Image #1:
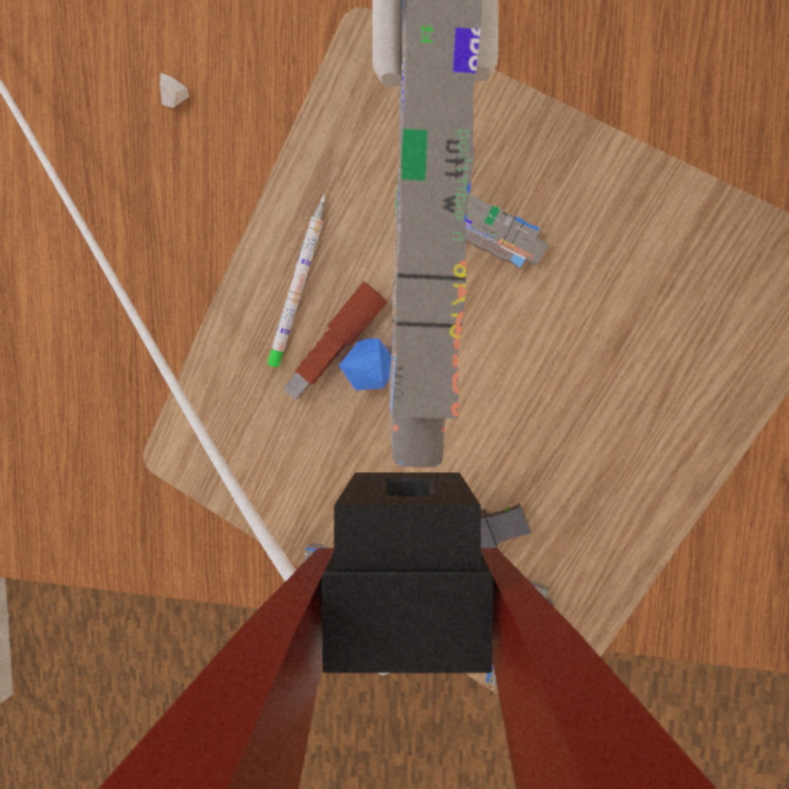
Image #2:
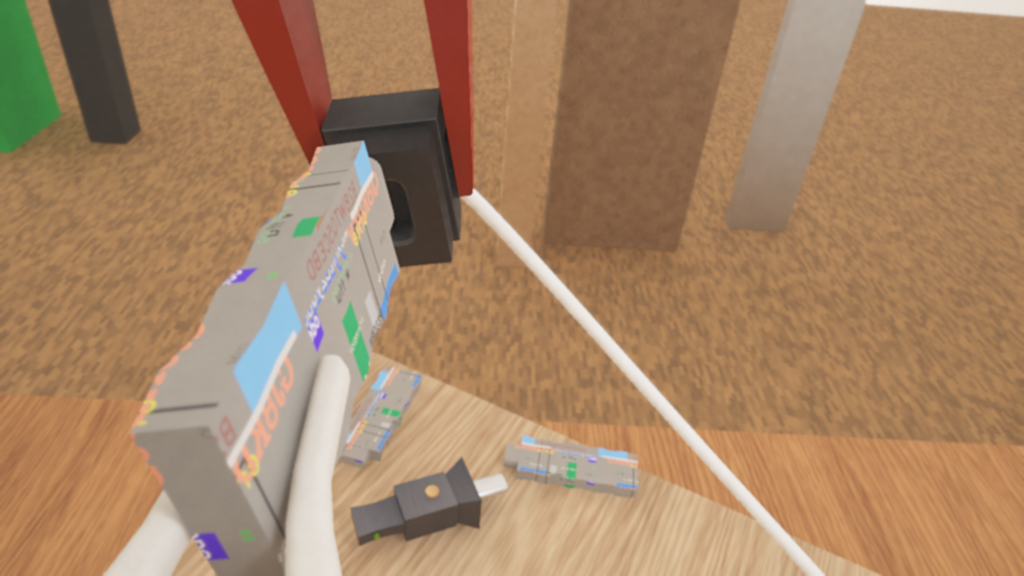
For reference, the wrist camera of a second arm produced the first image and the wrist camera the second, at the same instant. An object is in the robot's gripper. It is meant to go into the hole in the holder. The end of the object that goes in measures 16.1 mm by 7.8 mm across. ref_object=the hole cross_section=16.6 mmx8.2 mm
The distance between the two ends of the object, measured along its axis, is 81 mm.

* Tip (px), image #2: (369, 192)
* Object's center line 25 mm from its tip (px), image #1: (422, 295)
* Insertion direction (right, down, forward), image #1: [0.00, 1.00, 0.00]
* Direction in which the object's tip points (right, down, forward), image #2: [0.03, -0.54, 0.84]
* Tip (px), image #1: (415, 452)

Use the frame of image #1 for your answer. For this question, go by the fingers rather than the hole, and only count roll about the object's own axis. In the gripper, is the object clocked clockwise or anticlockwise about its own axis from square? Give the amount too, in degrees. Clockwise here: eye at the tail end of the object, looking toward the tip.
Anticlockwise, 9°

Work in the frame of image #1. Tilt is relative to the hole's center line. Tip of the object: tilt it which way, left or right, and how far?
2° to the right

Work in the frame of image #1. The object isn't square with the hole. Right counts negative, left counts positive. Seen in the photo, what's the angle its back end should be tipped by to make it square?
2°
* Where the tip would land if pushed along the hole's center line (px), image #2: (374, 173)
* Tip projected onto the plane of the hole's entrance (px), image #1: (415, 498)

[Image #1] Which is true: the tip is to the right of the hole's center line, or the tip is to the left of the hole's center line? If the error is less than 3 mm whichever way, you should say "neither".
neither

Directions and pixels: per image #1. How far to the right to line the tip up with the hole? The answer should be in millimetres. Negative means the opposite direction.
-1.4
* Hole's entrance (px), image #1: (407, 485)
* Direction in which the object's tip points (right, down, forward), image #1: [-0.04, 0.99, 0.16]
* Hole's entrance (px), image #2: (391, 214)
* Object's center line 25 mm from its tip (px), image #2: (341, 253)

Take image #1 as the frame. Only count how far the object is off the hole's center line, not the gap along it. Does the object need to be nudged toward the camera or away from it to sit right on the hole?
Away from it

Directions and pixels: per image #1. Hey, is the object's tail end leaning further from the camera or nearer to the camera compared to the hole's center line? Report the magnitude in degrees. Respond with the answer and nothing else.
Nearer, 9°
